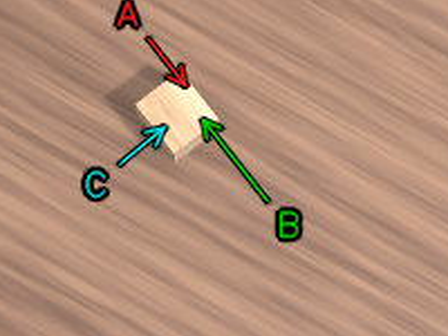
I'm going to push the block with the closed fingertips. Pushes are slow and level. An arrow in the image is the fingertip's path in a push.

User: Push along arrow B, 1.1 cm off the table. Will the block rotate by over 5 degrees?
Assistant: Yes
